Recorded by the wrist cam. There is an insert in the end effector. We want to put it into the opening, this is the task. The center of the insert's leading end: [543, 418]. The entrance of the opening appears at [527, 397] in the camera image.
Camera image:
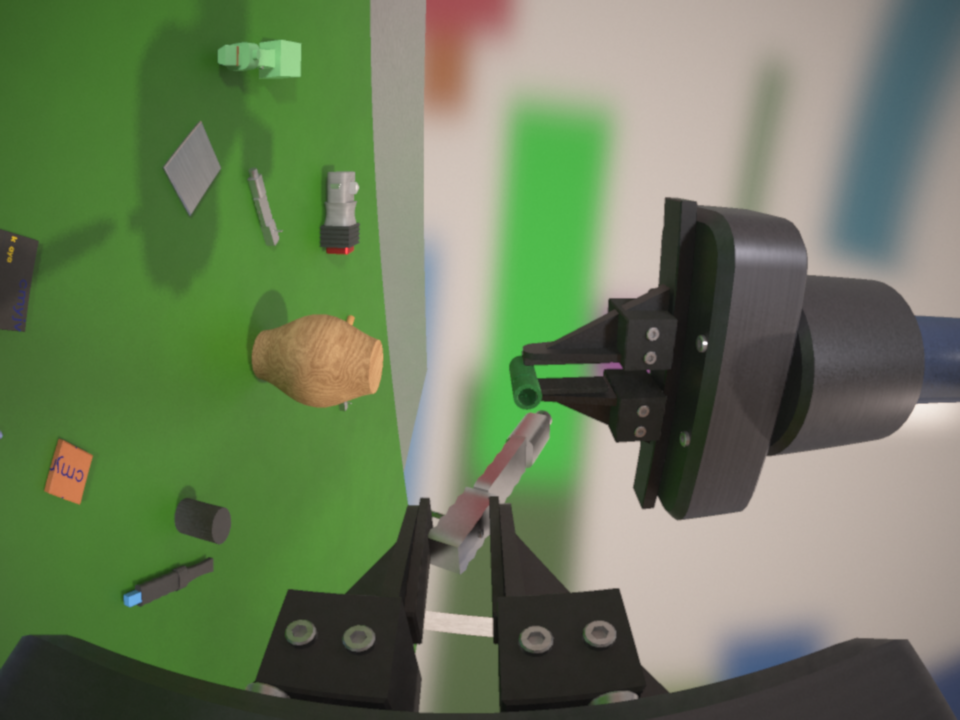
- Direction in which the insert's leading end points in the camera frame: [0.43, -0.35, 0.83]
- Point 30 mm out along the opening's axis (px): [539, 453]
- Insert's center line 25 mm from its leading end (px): [510, 465]
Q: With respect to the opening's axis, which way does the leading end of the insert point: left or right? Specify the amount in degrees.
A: Right, 25°
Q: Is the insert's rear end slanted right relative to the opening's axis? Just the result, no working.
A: No
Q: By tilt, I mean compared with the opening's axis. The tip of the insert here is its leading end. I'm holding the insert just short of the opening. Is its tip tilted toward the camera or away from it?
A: Away from the camera.
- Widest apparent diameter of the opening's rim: 19 px
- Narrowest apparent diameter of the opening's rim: 17 px
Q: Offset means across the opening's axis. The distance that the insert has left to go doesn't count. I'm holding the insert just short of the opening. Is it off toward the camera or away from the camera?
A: It's off away from the camera.
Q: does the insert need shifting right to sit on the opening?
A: no
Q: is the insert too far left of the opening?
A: no
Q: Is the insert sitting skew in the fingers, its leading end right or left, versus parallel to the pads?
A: Right
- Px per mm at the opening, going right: 3.3
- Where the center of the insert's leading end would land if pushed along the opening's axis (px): [539, 400]
